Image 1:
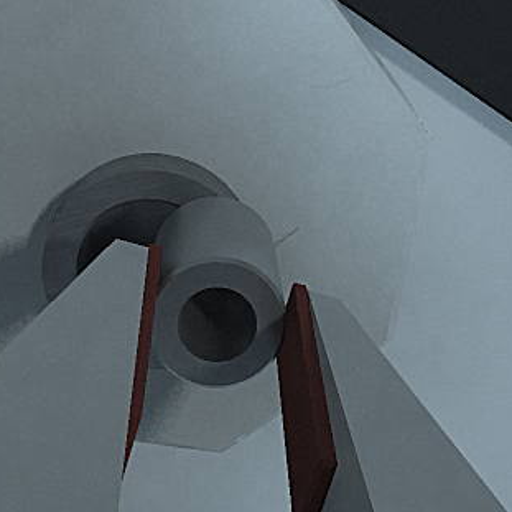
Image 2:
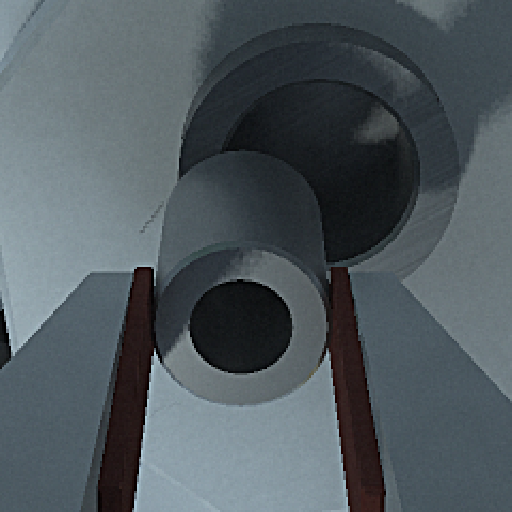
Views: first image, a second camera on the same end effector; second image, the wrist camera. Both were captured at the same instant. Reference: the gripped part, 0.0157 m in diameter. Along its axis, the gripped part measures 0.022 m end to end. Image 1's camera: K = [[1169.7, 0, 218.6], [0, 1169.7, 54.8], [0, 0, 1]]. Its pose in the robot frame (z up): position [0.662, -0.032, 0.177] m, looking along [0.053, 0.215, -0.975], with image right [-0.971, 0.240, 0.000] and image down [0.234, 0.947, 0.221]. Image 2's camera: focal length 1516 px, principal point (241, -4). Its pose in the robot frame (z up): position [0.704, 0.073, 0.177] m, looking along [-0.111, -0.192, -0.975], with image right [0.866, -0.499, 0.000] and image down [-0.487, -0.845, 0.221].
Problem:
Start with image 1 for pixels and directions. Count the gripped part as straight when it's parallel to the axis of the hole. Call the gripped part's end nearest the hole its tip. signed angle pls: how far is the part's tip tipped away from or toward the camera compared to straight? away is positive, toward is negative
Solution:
+2°

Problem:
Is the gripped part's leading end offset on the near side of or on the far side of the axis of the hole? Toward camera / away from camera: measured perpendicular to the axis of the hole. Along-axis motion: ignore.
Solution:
Near side

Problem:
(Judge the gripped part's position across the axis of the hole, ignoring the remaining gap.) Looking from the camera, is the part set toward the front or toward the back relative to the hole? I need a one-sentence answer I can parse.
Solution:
It is set toward the front.

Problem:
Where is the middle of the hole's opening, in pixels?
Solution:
(148, 271)

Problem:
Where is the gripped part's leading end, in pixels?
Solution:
(214, 254)

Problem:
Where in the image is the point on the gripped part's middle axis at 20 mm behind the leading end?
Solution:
(216, 318)

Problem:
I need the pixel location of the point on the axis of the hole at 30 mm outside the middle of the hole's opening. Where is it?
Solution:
(131, 386)

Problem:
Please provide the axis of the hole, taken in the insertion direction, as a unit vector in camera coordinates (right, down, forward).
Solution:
[0.00, -0.22, 0.98]

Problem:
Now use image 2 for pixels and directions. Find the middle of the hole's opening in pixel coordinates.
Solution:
(318, 176)

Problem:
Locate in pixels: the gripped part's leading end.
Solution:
(242, 224)

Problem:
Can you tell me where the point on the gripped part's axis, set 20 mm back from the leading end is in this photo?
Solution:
(241, 317)

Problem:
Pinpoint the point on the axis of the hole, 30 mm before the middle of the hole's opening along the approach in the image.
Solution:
(337, 303)

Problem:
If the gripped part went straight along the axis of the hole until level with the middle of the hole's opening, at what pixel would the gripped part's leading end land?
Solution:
(242, 223)

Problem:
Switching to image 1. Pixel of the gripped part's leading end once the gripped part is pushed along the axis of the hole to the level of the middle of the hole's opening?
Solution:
(214, 253)

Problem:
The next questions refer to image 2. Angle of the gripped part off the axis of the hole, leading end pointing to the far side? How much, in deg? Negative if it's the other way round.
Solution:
-2

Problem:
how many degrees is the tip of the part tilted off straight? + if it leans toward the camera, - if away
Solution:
+2°

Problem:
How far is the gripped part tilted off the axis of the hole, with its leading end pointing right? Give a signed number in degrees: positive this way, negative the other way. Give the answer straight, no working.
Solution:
1
